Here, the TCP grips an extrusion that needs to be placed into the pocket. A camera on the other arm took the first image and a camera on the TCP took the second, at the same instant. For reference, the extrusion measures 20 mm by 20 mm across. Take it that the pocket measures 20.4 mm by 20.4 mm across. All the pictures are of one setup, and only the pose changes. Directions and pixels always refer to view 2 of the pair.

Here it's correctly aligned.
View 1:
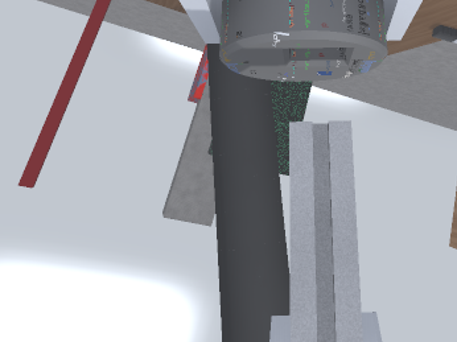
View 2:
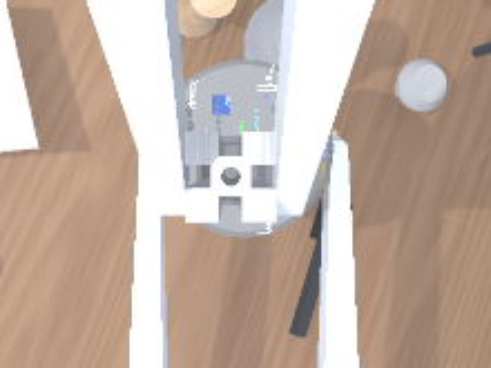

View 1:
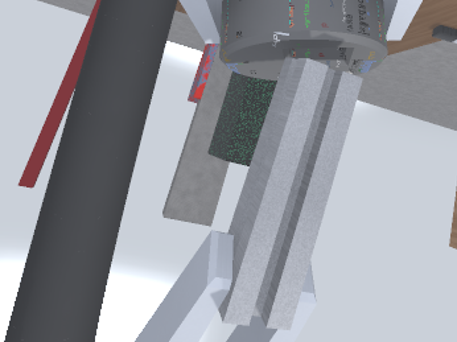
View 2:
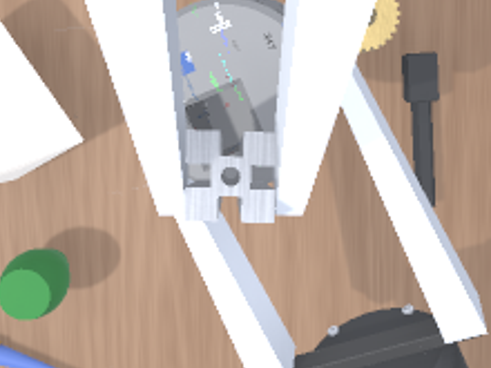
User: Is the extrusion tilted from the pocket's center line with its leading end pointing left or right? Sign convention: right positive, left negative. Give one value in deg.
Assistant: -13.2

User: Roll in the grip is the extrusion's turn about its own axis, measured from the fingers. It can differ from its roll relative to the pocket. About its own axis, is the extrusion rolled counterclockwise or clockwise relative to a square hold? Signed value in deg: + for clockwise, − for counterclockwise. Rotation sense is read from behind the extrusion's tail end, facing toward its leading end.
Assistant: +1.9

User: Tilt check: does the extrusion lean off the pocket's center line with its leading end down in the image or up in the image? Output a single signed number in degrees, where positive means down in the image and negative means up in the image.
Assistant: +15.5

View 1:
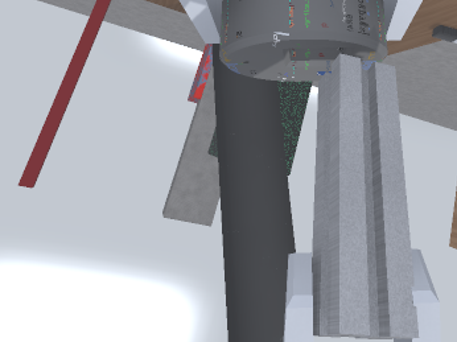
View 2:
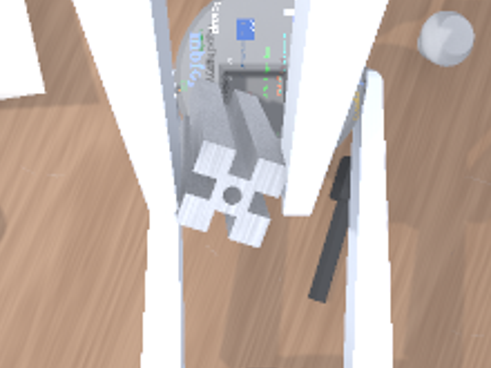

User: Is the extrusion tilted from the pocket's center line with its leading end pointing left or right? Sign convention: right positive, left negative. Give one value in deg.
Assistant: -3.8

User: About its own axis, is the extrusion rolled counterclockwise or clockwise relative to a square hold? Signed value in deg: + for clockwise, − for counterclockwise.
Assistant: +19.4

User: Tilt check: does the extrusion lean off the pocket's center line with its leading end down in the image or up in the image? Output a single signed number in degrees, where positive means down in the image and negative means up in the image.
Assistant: -17.1
